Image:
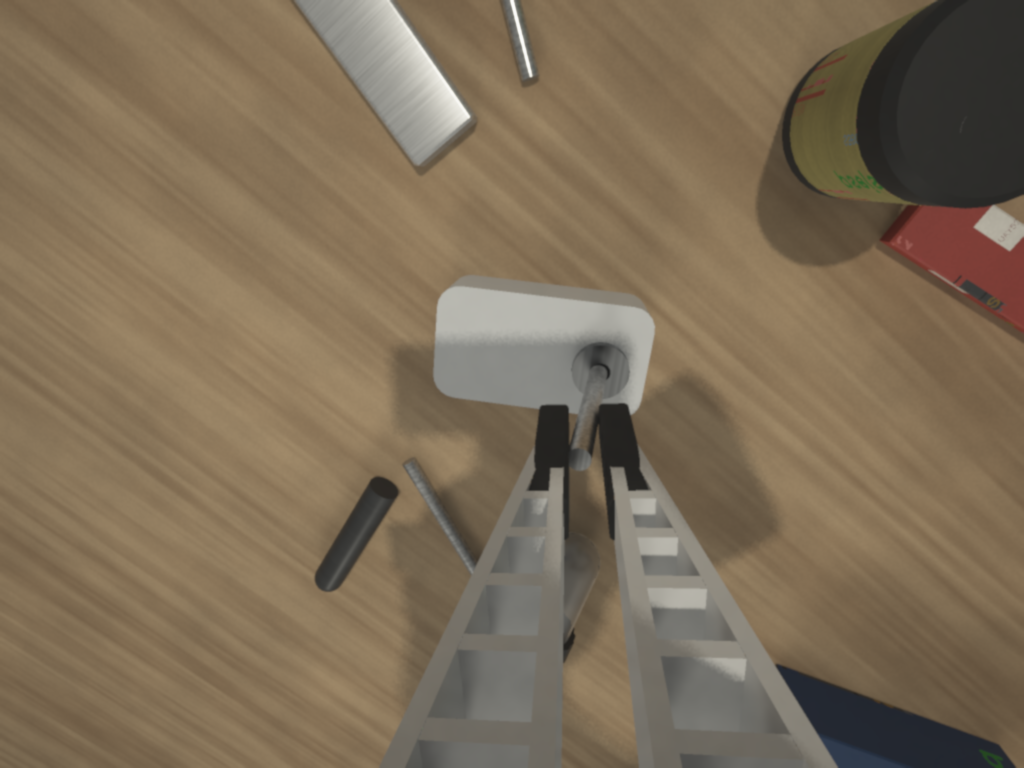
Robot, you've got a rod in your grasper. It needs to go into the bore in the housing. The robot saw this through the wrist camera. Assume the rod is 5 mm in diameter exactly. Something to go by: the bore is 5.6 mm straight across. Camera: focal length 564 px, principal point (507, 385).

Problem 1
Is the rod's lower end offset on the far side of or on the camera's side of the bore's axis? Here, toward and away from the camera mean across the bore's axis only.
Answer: Camera's side
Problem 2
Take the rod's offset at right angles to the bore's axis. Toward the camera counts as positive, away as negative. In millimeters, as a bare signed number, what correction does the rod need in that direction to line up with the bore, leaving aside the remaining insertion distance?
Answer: -0.6
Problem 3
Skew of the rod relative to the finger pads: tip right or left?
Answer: Right
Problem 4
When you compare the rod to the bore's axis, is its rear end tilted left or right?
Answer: Left
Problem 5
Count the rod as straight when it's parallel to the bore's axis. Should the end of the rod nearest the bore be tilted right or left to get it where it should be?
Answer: left
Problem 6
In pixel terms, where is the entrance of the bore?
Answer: (600, 372)
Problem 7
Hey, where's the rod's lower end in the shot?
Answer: (598, 373)
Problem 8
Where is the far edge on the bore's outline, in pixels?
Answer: (601, 381)
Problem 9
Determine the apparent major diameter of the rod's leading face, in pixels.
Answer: 18
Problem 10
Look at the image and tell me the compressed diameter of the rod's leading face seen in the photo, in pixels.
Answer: 17
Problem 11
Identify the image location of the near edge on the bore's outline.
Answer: (599, 363)
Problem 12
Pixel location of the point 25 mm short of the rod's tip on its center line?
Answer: (590, 408)
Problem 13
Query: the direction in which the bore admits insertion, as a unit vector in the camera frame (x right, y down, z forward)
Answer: [0.10, -0.35, 0.93]
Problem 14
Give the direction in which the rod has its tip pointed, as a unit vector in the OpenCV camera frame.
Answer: [0.22, -0.35, 0.91]
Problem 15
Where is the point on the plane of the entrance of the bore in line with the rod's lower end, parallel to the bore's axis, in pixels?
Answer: (597, 371)
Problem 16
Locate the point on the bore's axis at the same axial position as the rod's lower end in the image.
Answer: (601, 375)
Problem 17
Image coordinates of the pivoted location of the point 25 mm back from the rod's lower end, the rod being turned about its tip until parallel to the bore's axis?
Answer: (603, 408)
